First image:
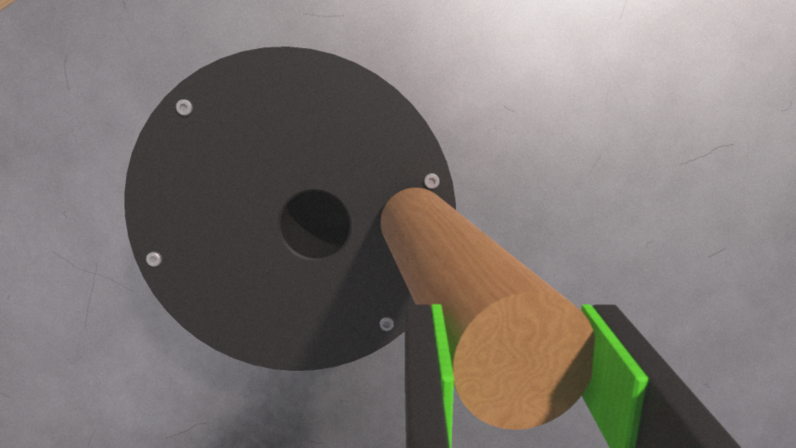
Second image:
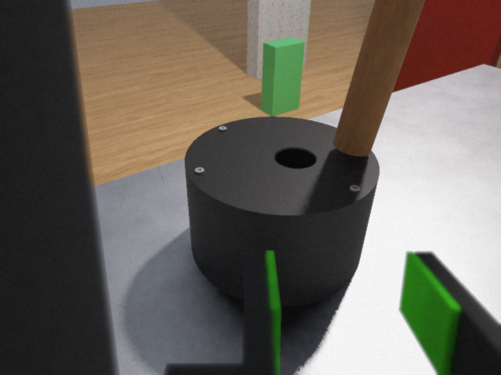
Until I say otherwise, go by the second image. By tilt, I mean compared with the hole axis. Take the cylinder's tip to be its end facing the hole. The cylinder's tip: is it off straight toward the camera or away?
Toward, by 3°.
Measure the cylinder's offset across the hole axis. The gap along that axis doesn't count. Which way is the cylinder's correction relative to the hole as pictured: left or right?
Left
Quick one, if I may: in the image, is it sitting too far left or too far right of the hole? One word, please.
right
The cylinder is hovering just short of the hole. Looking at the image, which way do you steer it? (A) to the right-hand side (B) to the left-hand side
B
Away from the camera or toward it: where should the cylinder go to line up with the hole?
Toward it
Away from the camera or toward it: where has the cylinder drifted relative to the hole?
Away from it
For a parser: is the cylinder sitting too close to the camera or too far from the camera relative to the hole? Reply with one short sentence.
It is too far from the camera.
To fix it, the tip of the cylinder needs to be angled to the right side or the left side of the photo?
It needs to be angled to the right side.
